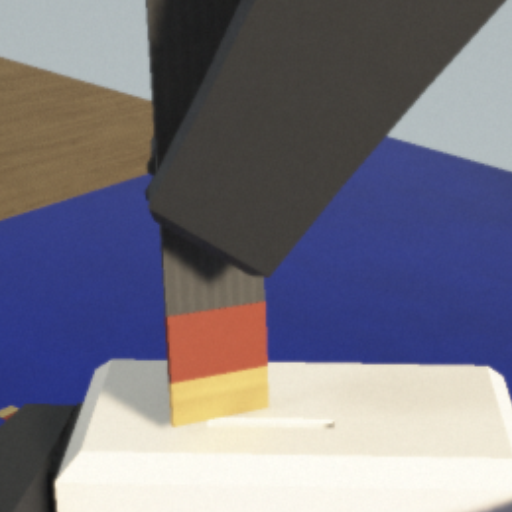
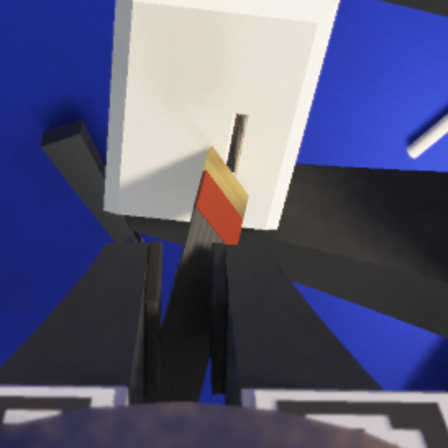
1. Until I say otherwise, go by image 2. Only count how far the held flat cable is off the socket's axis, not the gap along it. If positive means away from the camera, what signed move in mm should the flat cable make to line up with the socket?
-5 mm

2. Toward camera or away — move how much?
5 mm toward the camera.

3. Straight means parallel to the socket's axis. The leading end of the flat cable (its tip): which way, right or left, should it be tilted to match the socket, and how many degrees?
Left, 9°

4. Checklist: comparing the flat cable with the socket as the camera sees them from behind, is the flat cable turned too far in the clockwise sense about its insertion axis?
No

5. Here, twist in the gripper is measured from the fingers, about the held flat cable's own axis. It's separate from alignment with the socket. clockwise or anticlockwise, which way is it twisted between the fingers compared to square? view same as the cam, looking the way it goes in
anticlockwise

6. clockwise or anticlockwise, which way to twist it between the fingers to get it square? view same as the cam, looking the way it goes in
clockwise

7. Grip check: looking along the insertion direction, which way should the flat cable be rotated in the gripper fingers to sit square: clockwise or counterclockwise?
Clockwise
